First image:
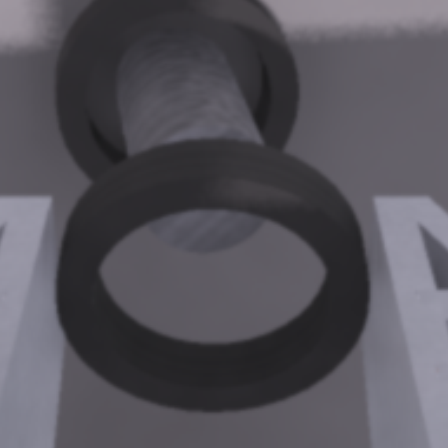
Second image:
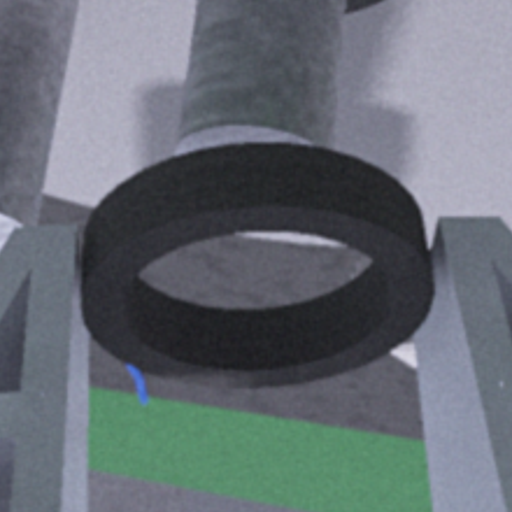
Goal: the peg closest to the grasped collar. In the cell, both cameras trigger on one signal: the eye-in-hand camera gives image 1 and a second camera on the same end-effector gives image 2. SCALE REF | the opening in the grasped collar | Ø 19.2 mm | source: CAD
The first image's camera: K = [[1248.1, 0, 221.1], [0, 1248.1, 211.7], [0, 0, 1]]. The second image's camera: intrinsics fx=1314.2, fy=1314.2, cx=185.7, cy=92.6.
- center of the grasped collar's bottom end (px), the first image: (213, 260)
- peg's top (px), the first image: (207, 191)
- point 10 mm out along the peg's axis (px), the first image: (224, 244)
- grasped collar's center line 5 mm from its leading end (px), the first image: (212, 300)
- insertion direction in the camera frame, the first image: [-0.15, -0.45, 0.88]
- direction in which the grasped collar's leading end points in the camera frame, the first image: [0.00, -0.62, 0.79]
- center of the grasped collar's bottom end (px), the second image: (252, 242)
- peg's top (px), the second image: (253, 162)
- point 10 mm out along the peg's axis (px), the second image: (240, 282)
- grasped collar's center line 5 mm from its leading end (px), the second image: (256, 301)
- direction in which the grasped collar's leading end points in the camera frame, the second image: [-0.02, -0.77, 0.64]
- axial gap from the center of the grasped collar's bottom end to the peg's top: 7.8 mm
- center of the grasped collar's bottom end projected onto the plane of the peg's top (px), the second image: (263, 148)
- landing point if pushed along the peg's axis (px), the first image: (200, 218)
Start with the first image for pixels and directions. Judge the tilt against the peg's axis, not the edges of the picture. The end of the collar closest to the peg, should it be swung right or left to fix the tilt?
It should be swung left.
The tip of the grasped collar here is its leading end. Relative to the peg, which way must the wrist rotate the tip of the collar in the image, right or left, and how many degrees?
Left, 11 degrees
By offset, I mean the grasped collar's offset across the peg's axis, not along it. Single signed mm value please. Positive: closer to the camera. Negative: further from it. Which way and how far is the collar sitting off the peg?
-2.4
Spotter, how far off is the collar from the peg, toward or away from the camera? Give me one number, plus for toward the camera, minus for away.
-2.4 mm
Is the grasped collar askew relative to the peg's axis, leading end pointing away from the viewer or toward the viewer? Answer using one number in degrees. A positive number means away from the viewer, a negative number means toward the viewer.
-9
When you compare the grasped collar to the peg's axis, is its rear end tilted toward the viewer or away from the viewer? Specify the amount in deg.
away, 9°
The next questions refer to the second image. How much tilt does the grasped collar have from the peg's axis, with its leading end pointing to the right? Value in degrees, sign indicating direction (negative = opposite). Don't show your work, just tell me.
-8
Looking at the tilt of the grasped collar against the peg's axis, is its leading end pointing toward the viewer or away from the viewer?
away
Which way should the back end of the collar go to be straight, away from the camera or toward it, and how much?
Away from the camera, 11 degrees.
